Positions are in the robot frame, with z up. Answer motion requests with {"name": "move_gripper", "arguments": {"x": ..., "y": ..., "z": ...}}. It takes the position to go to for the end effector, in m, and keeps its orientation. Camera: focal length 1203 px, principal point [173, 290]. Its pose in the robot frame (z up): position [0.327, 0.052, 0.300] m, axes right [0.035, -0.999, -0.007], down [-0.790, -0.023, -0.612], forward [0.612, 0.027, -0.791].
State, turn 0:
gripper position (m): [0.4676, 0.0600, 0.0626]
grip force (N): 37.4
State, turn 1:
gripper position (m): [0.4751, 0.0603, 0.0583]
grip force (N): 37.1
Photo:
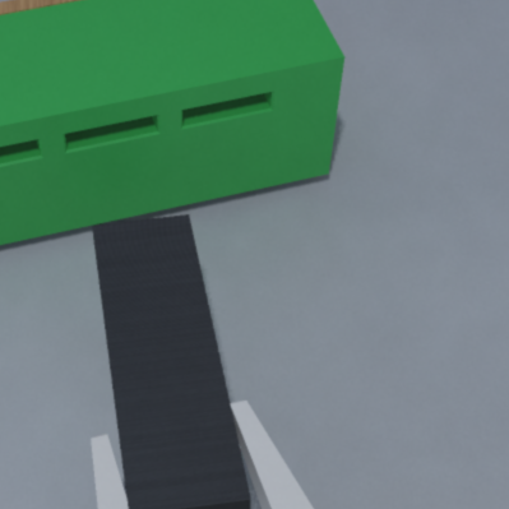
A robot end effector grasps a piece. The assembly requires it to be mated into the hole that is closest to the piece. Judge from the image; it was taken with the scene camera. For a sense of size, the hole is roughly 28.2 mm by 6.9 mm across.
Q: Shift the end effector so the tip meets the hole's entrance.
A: {"name": "move_gripper", "arguments": {"x": 0.5146, "y": 0.0710, "z": 0.0546}}

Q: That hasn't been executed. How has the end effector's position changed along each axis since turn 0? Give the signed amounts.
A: [0.0075, 0.0003, -0.0043]

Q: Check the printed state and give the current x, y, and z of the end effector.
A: [0.4751, 0.0603, 0.0583]

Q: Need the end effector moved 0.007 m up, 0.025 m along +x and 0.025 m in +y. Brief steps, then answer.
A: Now at [0.4751, 0.0603, 0.0583]
Move by [0.0250, 0.0250, 0.0070]
x: 0.4751 + 0.0250 = 0.5001
y: 0.0603 + 0.0250 = 0.0853
z: 0.0583 + 0.0070 = 0.0653
Answer: {"name": "move_gripper", "arguments": {"x": 0.5001, "y": 0.0853, "z": 0.0653}}

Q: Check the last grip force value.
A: 37.1 N
